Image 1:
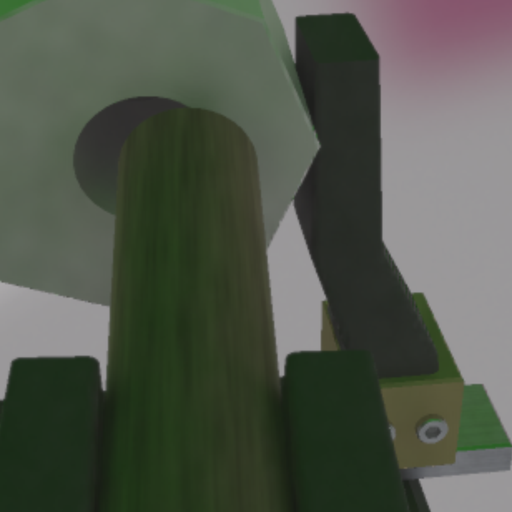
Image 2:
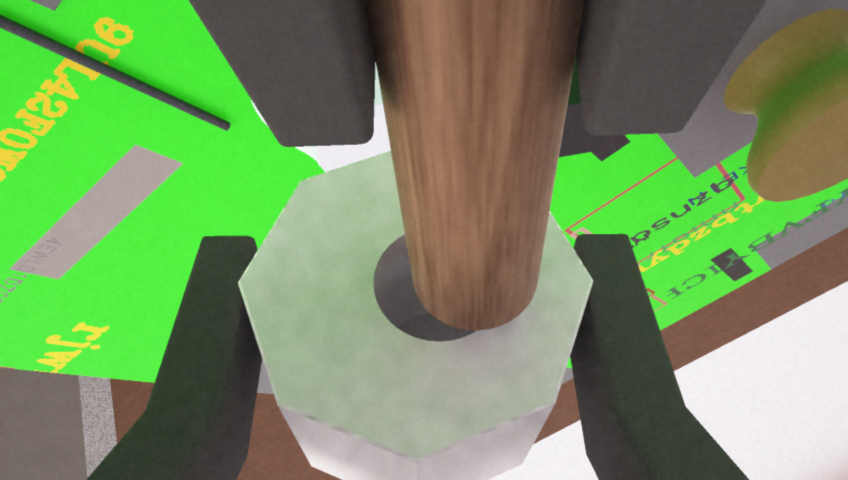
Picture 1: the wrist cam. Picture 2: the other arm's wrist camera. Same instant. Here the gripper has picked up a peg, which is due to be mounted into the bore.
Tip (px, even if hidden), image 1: (188, 160)
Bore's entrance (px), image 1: (146, 161)
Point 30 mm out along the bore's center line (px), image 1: (162, 313)
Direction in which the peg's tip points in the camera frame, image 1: [-0.03, -0.68, 0.73]
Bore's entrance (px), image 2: (438, 281)
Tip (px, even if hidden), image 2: (475, 278)
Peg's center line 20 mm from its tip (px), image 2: (474, 200)
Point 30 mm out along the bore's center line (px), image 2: (445, 149)
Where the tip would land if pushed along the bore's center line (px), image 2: (474, 280)
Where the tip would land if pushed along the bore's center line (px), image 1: (187, 157)
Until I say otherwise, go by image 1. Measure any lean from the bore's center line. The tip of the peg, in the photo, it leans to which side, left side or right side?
right
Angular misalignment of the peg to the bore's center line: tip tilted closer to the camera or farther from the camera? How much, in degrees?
0 deg
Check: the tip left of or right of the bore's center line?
Right
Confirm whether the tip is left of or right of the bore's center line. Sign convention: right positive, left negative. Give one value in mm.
5.2
